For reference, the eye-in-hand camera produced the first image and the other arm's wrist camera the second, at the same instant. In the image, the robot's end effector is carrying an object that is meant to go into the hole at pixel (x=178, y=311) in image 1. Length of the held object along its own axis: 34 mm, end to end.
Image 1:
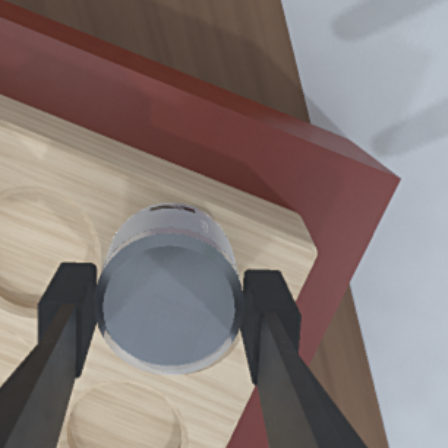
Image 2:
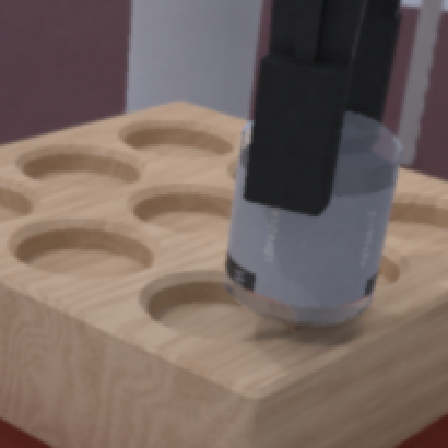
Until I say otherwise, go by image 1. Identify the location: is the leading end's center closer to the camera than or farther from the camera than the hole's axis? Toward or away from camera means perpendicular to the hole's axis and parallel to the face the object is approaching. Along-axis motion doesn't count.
closer
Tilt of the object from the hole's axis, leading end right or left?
left
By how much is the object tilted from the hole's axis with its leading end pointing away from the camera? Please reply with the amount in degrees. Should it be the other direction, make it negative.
+2
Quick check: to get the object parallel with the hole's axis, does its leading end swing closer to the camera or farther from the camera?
closer
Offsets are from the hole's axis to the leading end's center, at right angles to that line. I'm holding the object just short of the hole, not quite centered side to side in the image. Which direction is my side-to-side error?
Leftward.
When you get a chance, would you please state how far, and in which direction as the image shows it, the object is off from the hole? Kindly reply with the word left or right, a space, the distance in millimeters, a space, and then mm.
left 4 mm
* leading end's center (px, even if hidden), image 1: [170, 261]
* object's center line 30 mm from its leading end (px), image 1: [169, 303]
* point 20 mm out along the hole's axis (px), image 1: [173, 343]
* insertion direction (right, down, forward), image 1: [0.08, -0.25, 0.96]
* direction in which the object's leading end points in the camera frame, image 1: [0.03, -0.23, 0.97]
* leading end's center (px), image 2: [296, 295]
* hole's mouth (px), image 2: [223, 303]
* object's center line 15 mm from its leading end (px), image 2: [308, 224]
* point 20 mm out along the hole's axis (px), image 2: [234, 208]
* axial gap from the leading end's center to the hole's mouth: 4 mm
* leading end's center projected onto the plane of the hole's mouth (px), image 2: [293, 315]
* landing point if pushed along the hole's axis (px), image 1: [171, 256]
